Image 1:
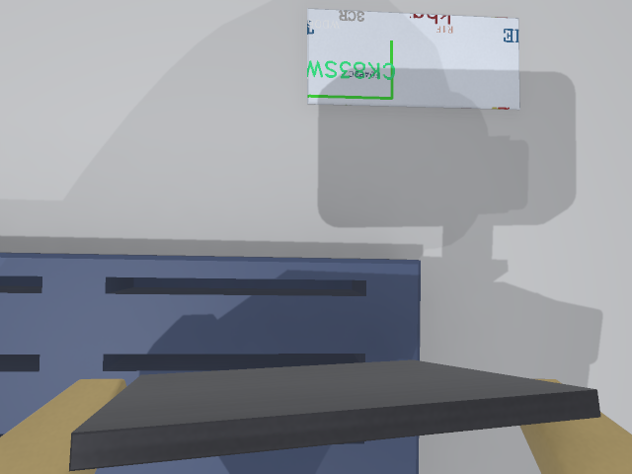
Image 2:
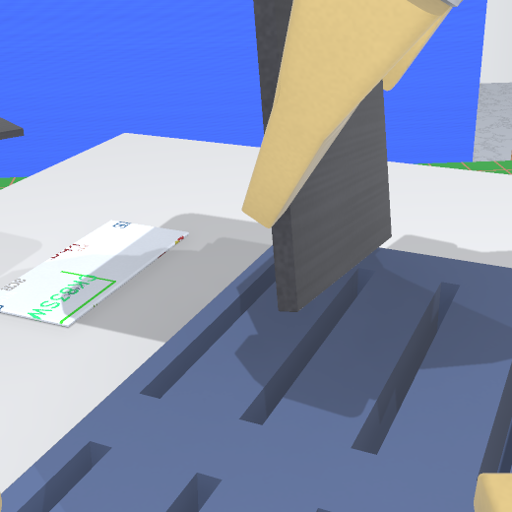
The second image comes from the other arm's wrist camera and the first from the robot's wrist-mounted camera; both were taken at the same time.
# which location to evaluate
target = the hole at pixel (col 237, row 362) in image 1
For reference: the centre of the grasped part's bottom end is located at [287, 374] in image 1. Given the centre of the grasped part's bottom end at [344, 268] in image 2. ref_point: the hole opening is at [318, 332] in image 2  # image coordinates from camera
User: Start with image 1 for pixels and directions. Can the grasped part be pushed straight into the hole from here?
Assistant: No. Swing the grasped part's tail end 9° left and 9° down in the image, pivoting on its leading end. Shift the grasped part 1.2 cm left and 0.1 cm up in the image. Then push it straight in.
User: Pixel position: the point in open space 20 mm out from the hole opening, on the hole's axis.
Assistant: [229, 385]
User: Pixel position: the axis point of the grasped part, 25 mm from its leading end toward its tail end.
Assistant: [313, 389]
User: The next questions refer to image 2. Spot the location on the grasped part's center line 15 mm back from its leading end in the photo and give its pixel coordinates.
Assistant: [339, 194]
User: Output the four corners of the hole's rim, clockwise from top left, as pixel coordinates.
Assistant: [358, 267], [375, 270], [262, 425], [238, 419]
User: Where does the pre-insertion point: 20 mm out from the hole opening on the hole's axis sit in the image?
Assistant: [321, 236]
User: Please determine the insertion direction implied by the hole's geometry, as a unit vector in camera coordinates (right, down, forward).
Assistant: [0.01, 0.93, 0.36]
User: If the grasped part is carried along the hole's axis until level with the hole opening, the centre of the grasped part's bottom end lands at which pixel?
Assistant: [343, 307]
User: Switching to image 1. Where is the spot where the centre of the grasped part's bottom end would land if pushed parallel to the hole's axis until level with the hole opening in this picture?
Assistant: [286, 365]
